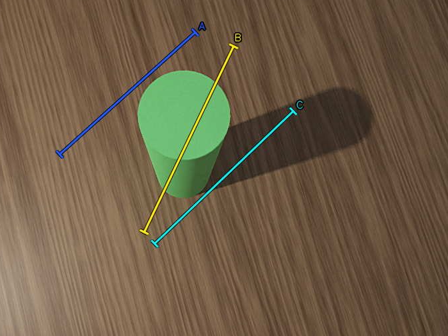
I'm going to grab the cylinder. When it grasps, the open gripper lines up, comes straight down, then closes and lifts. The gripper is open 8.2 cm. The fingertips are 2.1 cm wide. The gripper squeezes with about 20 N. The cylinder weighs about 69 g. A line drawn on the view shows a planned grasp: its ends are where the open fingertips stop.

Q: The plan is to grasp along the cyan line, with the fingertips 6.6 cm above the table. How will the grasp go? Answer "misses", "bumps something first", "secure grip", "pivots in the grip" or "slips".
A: slips
